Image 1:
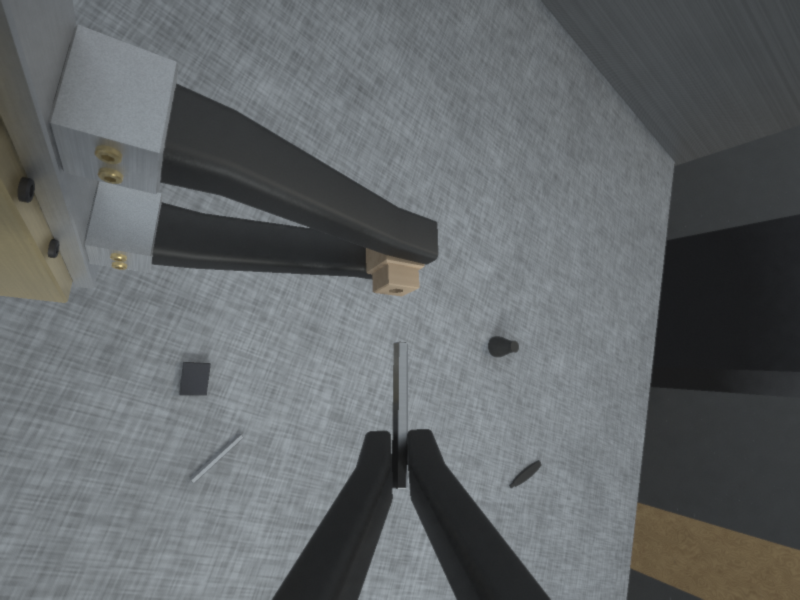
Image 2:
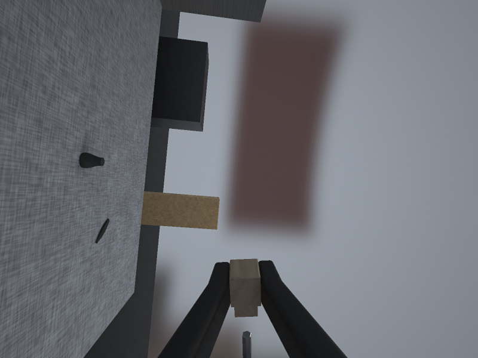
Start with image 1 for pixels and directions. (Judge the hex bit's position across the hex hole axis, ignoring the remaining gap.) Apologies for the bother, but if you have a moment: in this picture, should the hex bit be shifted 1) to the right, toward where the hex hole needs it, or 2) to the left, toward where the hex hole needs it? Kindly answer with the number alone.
2

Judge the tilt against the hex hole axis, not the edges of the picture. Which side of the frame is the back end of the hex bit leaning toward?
Left
